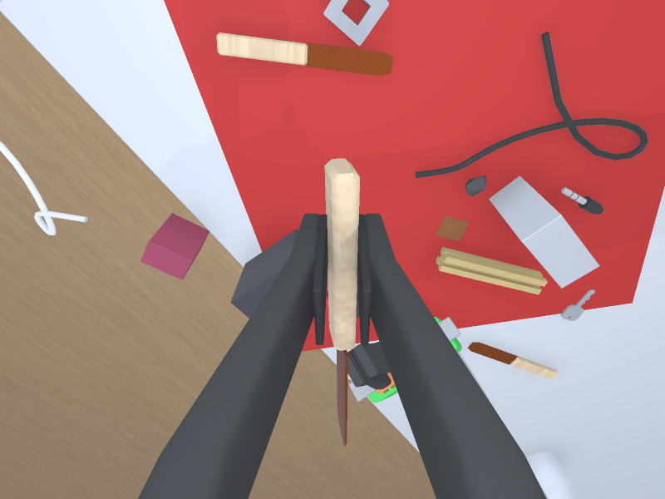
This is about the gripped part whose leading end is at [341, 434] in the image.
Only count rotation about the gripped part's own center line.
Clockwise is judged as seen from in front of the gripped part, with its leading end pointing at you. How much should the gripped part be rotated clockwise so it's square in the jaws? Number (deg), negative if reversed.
-12
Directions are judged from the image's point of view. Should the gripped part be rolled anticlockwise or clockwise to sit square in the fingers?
Clockwise
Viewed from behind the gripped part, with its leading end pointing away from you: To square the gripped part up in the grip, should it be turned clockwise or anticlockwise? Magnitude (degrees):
Clockwise, 12°
